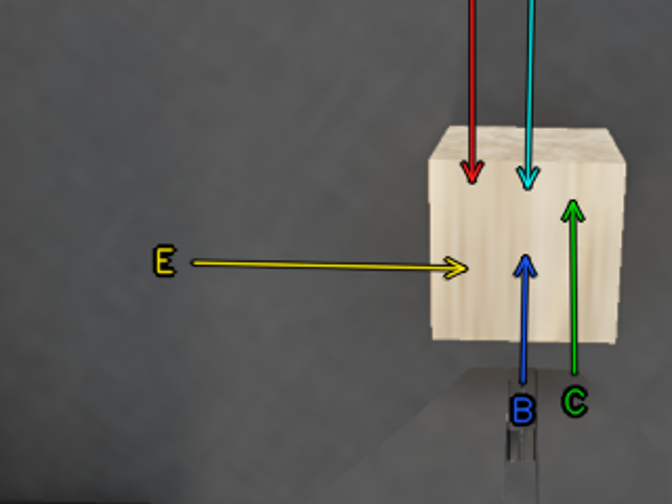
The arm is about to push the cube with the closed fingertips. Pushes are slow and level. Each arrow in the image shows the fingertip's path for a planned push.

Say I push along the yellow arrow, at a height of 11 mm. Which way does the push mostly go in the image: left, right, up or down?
right

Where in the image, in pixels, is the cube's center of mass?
(526, 226)

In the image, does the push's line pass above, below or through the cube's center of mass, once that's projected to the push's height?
Below it

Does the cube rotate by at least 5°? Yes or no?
Yes
